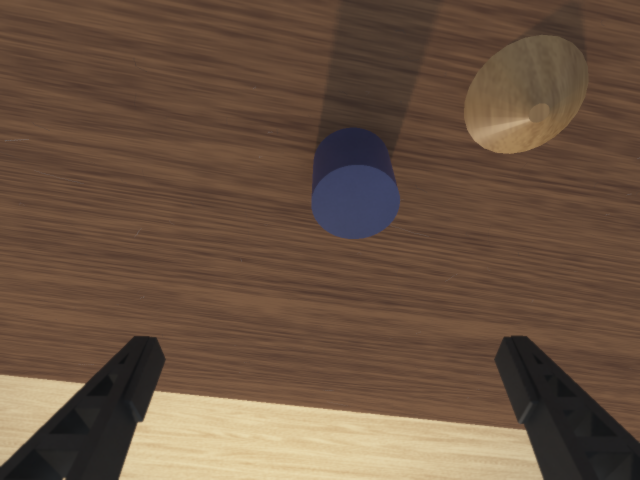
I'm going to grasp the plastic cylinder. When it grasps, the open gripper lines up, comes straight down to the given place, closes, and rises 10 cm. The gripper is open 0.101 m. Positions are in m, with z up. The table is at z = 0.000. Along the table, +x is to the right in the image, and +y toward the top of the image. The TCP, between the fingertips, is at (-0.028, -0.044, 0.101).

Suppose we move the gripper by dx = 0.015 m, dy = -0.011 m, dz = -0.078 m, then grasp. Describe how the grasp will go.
It slips out as the fingers close.

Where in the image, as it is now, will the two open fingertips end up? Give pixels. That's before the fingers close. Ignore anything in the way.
(251, 223) and (468, 222)
